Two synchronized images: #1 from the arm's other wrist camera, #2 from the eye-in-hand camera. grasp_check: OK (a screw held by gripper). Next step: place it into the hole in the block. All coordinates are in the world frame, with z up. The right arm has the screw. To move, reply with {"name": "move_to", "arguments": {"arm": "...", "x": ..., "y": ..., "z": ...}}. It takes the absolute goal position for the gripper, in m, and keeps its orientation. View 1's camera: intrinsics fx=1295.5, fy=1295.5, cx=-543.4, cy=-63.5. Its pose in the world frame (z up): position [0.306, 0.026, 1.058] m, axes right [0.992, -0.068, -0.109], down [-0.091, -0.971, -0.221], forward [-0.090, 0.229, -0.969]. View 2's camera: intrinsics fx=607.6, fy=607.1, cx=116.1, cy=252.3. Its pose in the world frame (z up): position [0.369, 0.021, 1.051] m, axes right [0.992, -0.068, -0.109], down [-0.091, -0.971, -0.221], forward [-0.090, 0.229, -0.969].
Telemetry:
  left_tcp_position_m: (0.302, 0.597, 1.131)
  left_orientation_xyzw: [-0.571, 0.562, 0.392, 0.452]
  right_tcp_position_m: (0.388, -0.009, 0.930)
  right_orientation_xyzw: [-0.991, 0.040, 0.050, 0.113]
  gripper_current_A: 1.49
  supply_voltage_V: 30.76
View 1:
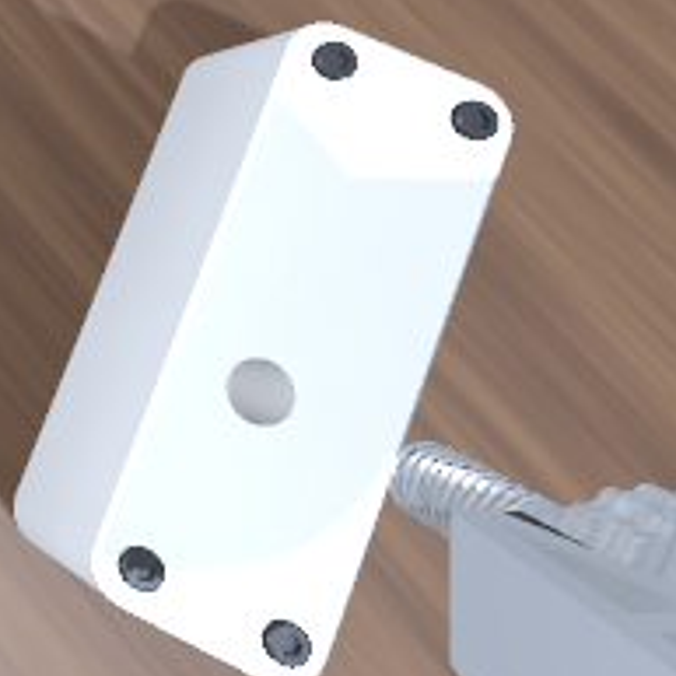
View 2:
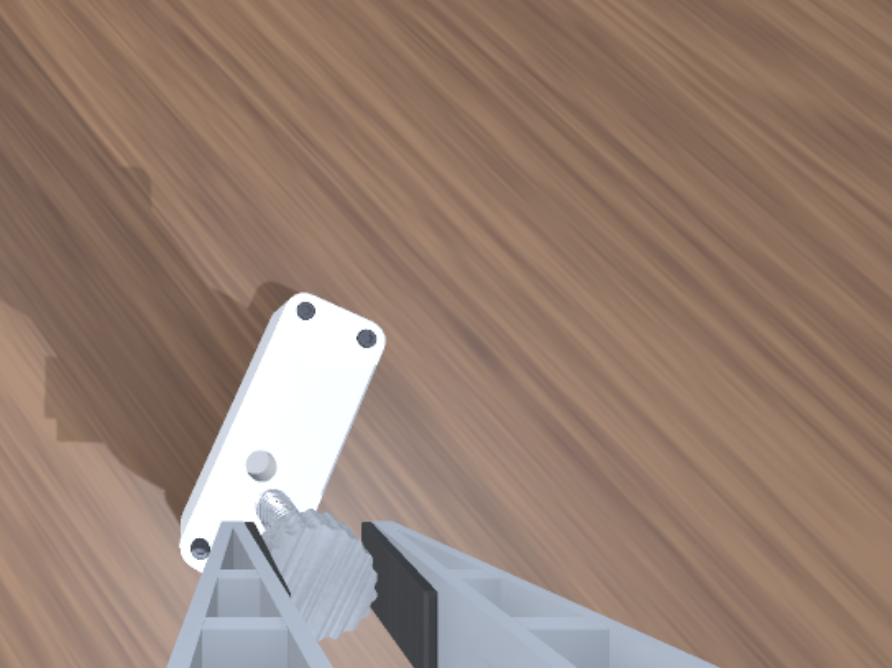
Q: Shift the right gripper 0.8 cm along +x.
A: {"name": "move_to", "arguments": {"arm": "right", "x": 0.396, "y": -0.009, "z": 0.930}}
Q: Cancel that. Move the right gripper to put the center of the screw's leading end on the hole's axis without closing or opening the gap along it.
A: {"name": "move_to", "arguments": {"arm": "right", "x": 0.390, "y": -0.005, "z": 0.930}}
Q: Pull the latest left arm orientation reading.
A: [-0.571, 0.562, 0.392, 0.452]
